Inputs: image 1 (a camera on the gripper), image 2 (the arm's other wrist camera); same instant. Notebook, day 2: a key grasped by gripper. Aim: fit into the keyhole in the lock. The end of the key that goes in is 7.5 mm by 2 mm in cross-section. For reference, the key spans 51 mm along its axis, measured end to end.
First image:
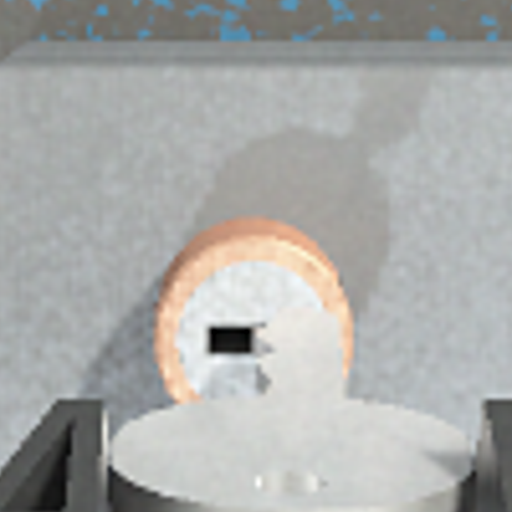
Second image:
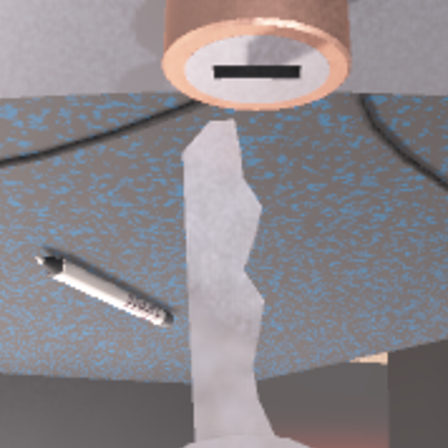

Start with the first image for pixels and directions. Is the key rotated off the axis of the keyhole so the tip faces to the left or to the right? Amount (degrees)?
3° right

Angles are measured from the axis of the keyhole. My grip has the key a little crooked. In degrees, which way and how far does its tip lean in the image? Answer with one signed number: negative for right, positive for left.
-3°

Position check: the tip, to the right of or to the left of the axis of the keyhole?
Right

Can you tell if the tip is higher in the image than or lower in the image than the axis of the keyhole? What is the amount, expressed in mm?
2.8 mm higher

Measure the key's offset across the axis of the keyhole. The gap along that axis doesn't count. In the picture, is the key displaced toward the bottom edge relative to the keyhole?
No
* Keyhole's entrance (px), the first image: (254, 339)
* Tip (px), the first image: (293, 318)
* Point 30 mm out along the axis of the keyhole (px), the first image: (266, 446)
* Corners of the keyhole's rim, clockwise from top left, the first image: (207, 324), (300, 324), (300, 355), (207, 355)
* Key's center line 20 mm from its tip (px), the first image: (292, 382)
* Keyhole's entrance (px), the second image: (257, 71)
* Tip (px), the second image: (222, 124)
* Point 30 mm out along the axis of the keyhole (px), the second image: (258, 397)
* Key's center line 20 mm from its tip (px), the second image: (233, 333)
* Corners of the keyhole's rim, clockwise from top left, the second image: (212, 65), (301, 65), (300, 78), (213, 78)
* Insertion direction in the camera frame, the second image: [0.00, -0.98, 0.17]
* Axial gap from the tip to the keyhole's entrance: 4.2 mm
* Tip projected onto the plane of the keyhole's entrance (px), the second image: (222, 85)
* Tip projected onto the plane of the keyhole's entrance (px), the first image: (291, 307)

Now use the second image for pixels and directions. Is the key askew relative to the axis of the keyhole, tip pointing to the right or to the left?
Left
